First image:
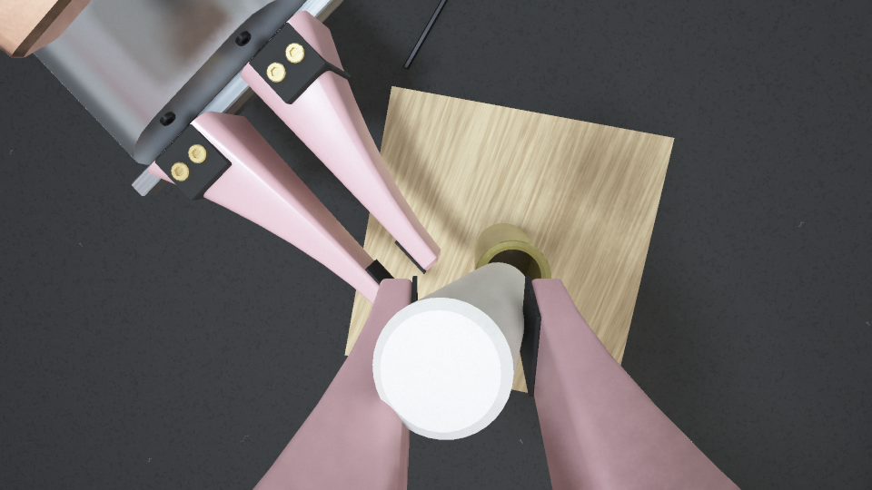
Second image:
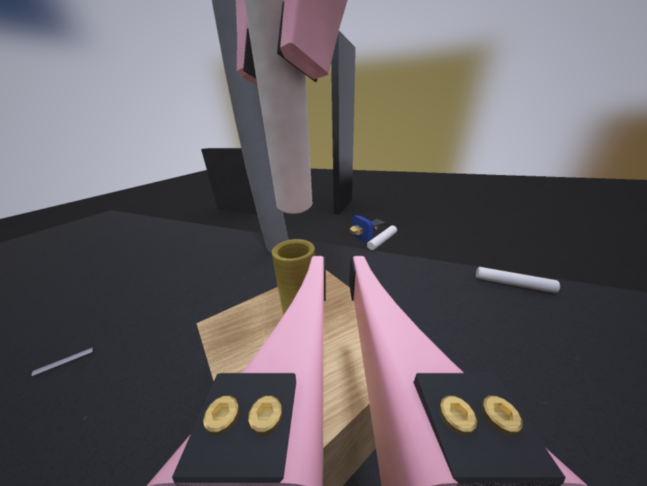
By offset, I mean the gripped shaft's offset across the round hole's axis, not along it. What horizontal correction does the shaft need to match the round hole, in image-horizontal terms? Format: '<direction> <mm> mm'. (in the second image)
left 4 mm

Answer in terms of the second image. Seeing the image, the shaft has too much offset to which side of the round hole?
The right

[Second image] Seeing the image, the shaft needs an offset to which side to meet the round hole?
The left

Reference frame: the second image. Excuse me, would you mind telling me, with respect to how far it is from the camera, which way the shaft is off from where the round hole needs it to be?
Too near the camera

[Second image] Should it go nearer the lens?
No

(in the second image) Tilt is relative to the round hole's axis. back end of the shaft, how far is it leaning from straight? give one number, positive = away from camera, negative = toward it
-8.4°

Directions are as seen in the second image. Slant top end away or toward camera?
away
